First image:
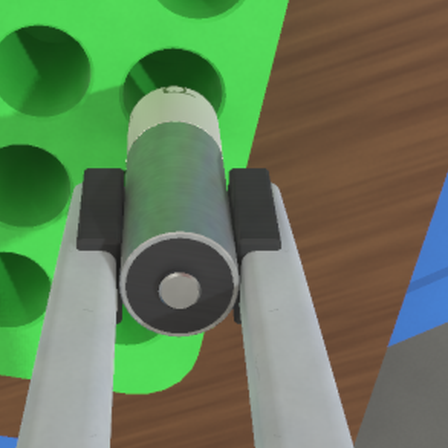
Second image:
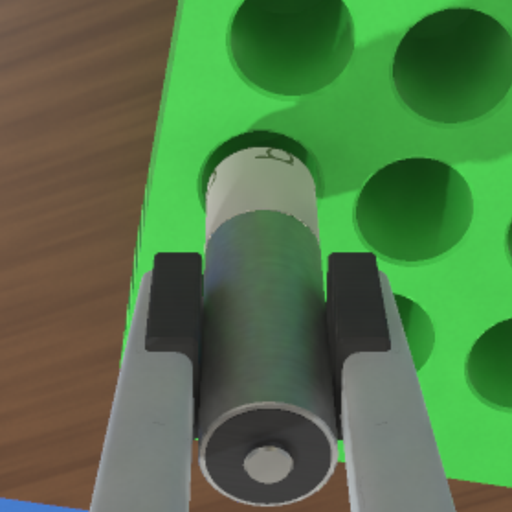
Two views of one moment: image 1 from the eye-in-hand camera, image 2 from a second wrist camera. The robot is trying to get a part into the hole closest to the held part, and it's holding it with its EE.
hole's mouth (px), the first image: [172, 95]
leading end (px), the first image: [173, 127]
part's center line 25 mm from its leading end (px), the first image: [176, 195]
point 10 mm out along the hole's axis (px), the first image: [173, 123]
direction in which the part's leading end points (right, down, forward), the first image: [0.00, -0.37, 0.93]
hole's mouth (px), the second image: [260, 186]
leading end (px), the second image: [261, 192]
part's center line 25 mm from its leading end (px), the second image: [264, 308]
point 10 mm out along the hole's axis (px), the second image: [261, 221]
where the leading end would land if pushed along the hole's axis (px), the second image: [260, 170]
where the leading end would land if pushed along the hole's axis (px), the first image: [172, 109]

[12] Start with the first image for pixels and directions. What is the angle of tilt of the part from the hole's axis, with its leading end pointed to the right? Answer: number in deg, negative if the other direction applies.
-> 0

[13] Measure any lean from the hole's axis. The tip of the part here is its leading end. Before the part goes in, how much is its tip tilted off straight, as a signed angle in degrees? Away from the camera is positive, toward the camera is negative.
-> +5°

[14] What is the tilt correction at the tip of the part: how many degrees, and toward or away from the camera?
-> 5° toward the camera

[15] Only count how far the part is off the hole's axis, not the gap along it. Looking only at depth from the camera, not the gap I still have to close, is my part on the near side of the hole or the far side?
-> It's on the far side.
